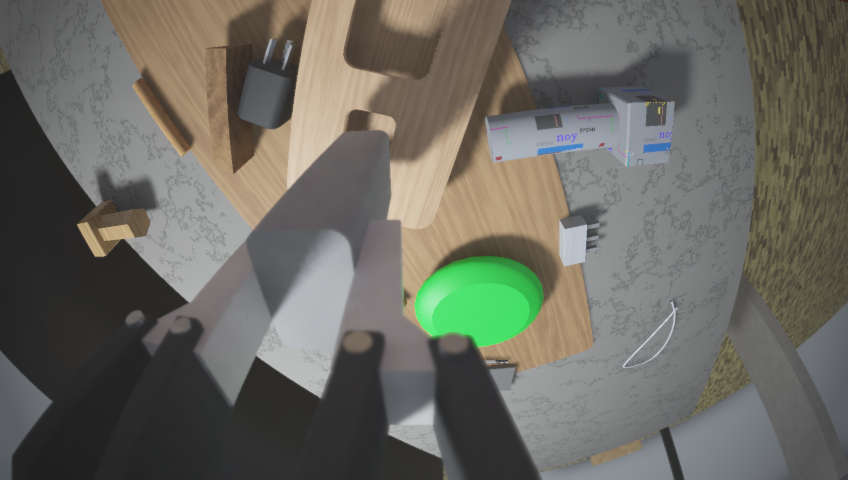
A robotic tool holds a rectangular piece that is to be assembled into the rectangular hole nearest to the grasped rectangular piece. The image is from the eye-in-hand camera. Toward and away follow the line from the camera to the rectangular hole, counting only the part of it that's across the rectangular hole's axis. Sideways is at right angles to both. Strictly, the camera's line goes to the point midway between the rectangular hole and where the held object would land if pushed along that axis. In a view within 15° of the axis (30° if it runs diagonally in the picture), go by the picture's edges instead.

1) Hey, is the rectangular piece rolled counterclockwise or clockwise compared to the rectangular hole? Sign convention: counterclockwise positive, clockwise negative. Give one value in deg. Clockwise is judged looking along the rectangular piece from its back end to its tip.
15.6
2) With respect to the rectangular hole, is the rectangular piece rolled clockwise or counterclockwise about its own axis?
counterclockwise
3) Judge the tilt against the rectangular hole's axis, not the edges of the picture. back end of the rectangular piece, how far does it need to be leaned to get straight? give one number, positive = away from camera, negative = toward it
+5.9°
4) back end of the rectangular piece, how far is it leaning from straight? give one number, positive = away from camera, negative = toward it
-5.9°
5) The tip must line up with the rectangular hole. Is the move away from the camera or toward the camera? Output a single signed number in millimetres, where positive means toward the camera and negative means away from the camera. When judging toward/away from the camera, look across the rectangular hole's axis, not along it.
3.7
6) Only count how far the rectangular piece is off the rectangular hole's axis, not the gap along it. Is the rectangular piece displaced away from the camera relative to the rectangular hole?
Yes
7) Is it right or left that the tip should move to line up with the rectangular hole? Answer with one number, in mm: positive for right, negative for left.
-4.7
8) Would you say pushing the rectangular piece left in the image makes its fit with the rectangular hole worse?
No
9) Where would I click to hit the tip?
(365, 168)
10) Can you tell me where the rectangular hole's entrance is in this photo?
(365, 147)
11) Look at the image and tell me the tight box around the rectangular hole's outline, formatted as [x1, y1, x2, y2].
[337, 107, 397, 184]
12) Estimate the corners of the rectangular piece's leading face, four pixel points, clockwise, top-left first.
(337, 131), (388, 129), (391, 203), (344, 204)
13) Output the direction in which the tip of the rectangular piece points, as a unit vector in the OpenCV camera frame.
[-0.01, -0.52, 0.85]
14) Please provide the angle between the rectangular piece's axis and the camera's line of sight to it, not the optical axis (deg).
20.6
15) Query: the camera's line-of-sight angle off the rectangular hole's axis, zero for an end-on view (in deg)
23.1
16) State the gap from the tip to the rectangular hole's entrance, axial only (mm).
16.5
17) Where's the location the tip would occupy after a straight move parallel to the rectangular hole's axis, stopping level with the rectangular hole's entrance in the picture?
(370, 156)
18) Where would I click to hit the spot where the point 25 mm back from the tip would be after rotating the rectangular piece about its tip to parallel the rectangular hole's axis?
(355, 191)
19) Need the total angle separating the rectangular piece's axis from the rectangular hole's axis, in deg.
5.9
